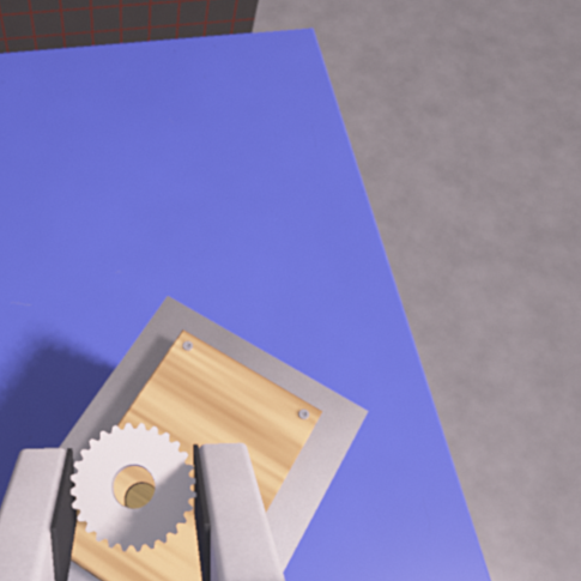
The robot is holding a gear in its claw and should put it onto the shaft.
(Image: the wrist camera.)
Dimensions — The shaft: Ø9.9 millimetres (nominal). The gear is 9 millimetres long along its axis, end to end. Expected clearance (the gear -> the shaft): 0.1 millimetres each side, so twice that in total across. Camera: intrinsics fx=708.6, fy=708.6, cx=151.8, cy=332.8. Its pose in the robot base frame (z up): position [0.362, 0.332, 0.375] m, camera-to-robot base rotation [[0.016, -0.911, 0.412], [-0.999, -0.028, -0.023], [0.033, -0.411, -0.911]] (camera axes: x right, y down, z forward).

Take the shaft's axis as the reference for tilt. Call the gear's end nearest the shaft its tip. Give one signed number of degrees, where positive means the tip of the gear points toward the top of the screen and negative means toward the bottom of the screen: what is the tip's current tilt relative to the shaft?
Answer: 11
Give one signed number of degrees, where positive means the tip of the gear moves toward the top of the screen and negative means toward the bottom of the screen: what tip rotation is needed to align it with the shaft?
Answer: -11
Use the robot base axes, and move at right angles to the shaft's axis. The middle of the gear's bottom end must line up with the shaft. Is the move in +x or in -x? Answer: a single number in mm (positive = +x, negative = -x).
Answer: 2
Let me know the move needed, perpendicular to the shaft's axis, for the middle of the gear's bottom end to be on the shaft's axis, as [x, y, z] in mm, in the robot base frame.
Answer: [1.5, -2.3, 0.0]
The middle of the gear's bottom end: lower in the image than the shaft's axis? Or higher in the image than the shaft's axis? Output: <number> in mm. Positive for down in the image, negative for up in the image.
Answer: 2
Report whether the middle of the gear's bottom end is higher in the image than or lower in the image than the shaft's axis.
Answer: Lower
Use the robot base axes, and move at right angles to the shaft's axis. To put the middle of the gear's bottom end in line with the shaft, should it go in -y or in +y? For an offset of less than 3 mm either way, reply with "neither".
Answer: neither
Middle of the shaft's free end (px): (142, 499)
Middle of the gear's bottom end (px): (134, 487)
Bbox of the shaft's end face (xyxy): [126, 483, 157, 515]
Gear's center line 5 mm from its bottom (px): (133, 486)
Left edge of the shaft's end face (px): (126, 499)
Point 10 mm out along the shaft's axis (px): (142, 491)
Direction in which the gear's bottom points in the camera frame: [0.01, 0.24, 0.97]
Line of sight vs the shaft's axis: 11°
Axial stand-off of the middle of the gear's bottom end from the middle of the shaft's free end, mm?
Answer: Can't tell exactly from nearly end-on: probably 18 to 39 mm. A look from the side would help.
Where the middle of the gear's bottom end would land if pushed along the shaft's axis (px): (133, 504)
